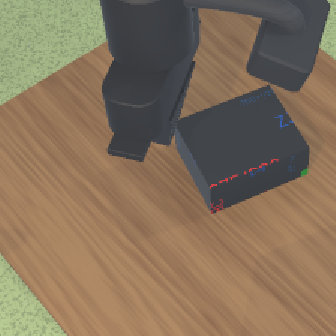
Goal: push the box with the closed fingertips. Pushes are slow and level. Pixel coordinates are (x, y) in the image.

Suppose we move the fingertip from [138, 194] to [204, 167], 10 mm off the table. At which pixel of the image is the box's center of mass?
[241, 148]

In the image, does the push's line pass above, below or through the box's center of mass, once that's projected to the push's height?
Through it

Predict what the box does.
It slides along with almost no turn.
